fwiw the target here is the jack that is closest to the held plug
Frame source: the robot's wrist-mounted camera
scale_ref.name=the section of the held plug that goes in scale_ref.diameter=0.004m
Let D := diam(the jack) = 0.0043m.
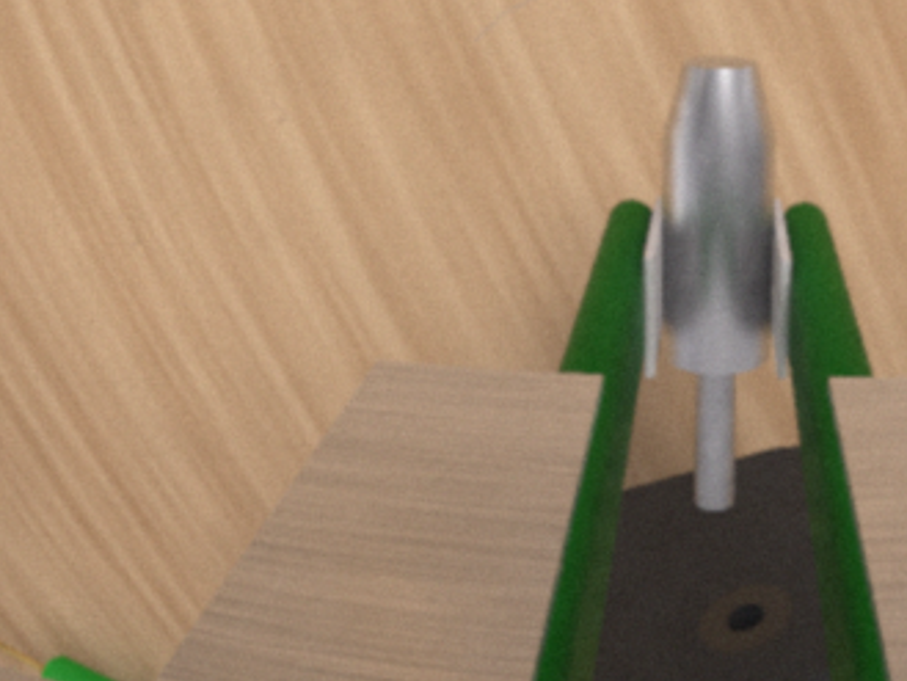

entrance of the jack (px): [745, 617]
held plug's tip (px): [714, 504]
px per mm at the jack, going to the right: 9.5
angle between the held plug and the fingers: 90°
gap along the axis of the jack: 13.0 mm
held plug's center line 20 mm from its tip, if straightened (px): [642, 350]
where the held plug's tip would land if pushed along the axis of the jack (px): [755, 589]
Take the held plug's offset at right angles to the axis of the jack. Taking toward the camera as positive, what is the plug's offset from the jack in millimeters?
-3.7 mm
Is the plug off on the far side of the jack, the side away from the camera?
Yes
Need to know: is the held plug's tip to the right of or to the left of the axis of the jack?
right
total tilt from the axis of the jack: 21°
